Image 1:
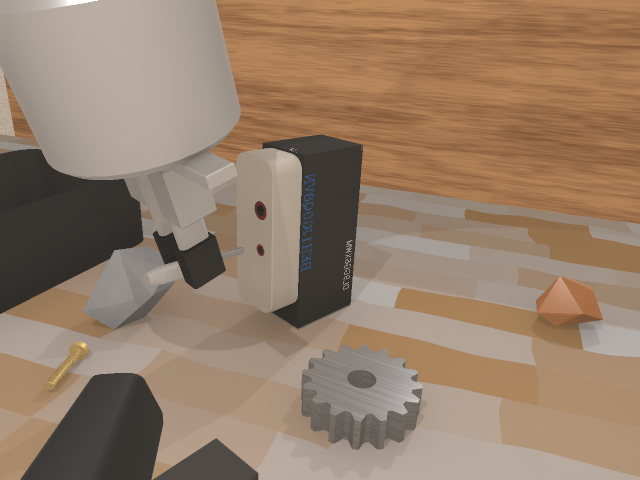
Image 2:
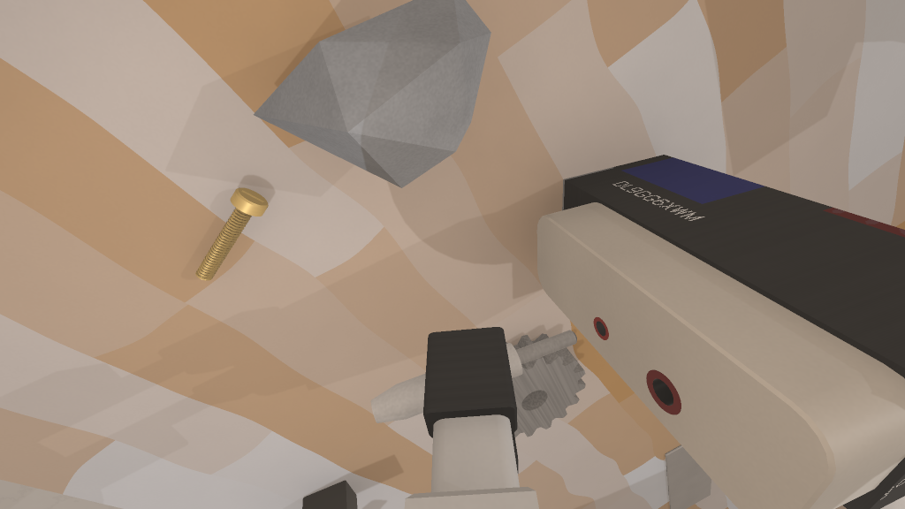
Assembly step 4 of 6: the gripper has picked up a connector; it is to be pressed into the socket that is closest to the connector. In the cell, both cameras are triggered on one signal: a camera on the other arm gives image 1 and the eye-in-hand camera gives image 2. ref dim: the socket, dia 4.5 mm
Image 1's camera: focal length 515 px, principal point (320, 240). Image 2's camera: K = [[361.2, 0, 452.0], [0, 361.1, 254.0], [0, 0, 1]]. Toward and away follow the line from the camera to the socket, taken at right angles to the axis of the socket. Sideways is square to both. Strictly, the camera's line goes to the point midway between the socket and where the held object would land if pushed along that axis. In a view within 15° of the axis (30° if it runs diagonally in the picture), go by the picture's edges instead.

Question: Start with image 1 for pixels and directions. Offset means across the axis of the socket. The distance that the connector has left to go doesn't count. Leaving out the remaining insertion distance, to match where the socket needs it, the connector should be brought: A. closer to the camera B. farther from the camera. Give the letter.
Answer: A
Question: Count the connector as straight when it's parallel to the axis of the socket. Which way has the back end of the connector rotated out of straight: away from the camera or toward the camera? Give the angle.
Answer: Toward the camera, 2.1°
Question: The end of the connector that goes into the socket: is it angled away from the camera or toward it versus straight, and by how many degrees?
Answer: Away from the camera, 2.1°
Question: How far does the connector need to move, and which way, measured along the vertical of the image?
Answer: 3 mm toward the bottom
